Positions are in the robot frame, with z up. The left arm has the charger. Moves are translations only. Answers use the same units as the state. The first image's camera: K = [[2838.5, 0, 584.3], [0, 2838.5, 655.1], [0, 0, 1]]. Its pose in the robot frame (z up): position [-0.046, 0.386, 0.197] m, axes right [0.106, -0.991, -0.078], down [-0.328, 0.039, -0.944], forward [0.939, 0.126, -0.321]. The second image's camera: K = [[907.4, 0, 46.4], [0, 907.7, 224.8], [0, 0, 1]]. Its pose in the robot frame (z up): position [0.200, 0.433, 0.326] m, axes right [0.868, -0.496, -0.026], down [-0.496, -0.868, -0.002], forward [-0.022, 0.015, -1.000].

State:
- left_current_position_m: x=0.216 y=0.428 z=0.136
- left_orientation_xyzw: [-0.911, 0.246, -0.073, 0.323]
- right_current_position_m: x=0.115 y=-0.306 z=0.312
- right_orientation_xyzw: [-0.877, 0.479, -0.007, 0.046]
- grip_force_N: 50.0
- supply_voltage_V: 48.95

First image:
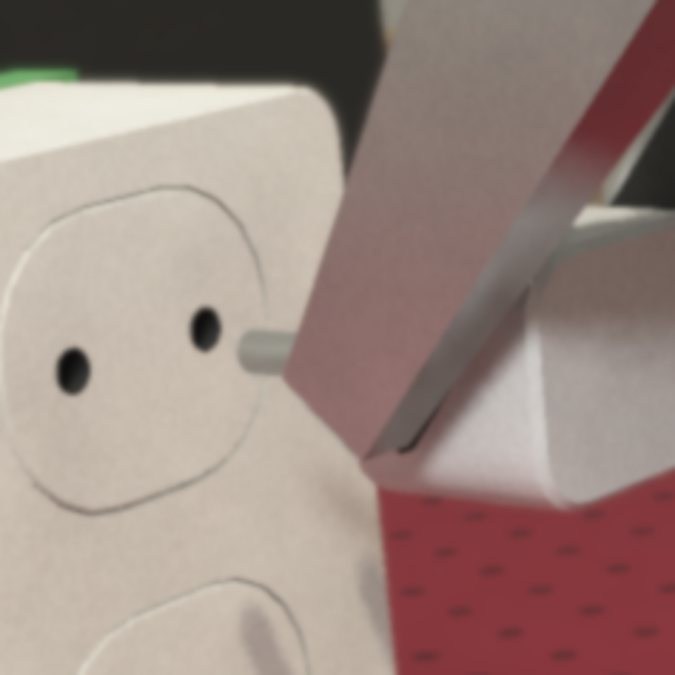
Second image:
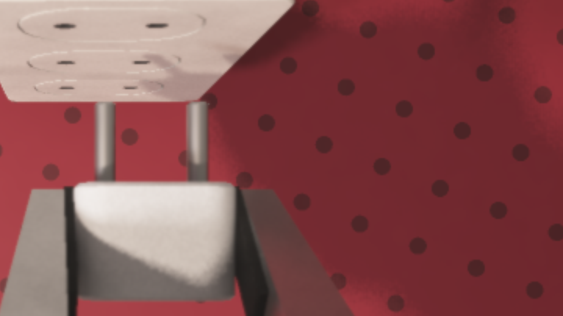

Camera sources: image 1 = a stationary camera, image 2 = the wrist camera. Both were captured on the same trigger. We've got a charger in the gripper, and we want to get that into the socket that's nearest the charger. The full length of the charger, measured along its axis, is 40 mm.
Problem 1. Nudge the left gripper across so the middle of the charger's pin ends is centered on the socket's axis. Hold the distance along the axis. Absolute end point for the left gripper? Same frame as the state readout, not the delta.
x=0.209 y=0.432 z=0.135
